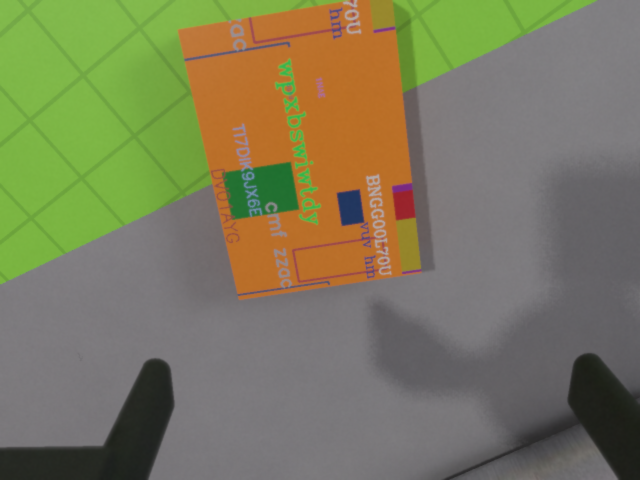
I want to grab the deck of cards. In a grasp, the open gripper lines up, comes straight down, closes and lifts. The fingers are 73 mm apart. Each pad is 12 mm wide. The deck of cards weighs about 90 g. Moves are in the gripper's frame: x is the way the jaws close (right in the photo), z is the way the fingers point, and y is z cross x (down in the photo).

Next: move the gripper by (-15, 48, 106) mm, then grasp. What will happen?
The fingers miss it, and close on air.

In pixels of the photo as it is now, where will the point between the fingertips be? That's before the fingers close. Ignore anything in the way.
(304, 330)
